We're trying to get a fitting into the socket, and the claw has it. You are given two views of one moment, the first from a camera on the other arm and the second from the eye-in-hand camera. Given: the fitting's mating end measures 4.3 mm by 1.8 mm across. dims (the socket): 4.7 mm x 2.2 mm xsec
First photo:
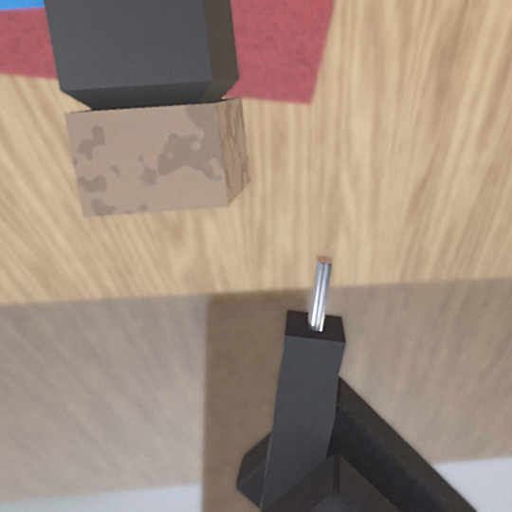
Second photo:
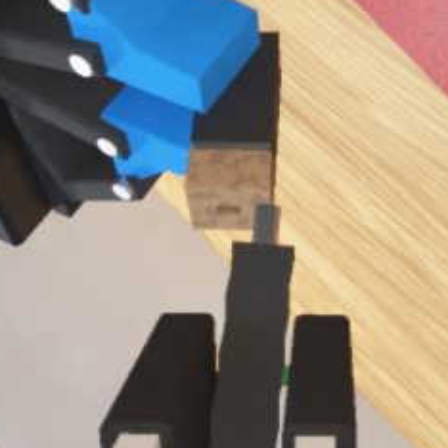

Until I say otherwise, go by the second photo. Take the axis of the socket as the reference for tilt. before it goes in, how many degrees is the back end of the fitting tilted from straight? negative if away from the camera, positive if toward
-13°
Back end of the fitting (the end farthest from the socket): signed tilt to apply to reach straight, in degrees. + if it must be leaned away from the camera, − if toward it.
-13°
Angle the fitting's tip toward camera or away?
away
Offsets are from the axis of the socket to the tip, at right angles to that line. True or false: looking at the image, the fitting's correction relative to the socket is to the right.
False
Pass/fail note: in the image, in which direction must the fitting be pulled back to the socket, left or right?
Left
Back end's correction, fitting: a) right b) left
a
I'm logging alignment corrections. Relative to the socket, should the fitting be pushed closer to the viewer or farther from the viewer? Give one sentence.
It should be pushed farther from the viewer.
